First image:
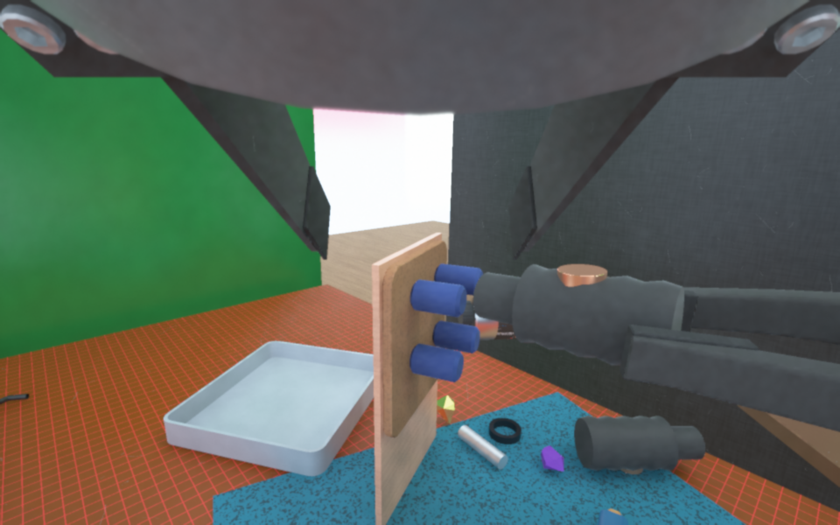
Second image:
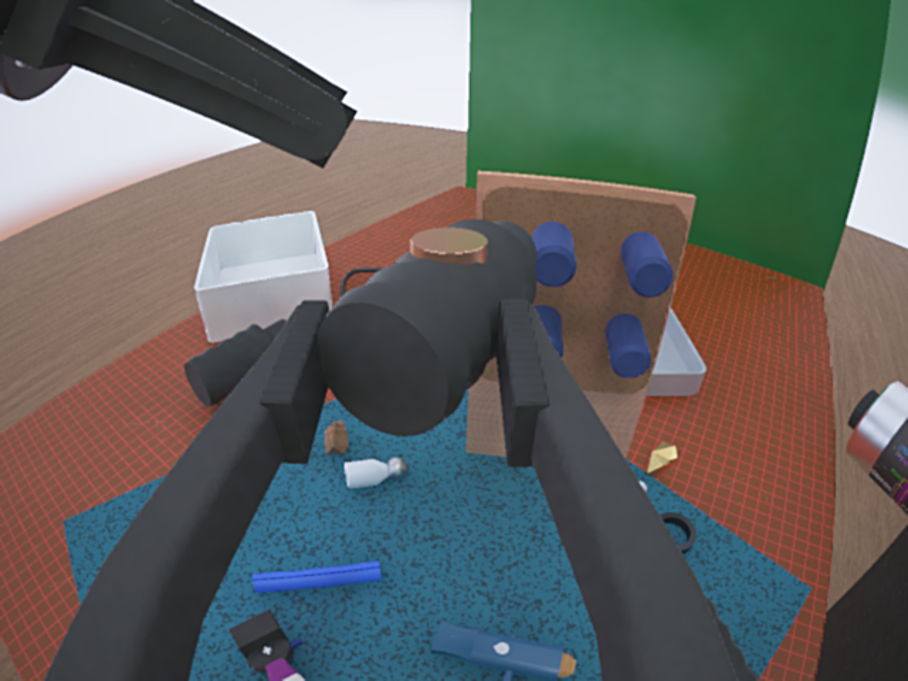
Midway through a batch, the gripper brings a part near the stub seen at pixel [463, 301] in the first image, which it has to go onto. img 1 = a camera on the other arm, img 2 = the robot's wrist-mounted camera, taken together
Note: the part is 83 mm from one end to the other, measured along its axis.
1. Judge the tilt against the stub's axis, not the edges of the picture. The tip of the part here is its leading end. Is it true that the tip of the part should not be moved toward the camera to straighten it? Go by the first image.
No
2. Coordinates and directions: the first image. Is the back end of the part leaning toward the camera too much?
Yes
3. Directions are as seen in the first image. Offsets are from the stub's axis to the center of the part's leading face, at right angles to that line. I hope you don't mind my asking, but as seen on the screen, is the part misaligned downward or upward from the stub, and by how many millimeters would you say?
Upward, 5.1 mm
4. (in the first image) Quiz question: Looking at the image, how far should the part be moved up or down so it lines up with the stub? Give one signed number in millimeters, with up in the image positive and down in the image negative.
-5.1 mm
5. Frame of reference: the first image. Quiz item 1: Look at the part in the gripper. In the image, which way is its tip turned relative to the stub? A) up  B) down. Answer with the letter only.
A
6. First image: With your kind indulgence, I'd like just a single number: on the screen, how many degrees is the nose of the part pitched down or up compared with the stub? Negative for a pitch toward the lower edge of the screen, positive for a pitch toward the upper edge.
+2°
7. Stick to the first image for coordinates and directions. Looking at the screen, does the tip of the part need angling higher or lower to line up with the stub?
Lower
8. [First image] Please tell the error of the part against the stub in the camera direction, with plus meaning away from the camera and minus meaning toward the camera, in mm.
-21.5 mm
